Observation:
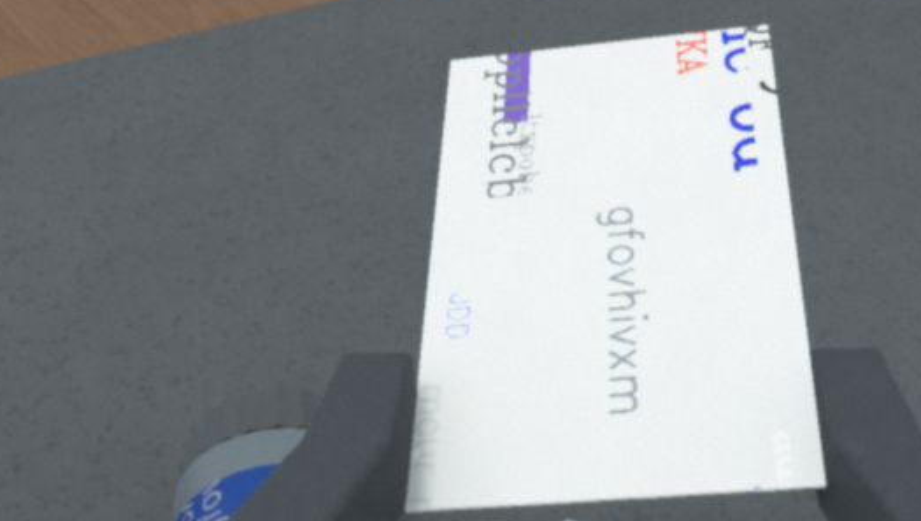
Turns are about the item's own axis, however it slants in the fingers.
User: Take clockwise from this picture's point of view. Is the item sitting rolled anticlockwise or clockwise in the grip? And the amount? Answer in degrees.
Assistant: anticlockwise, 7°
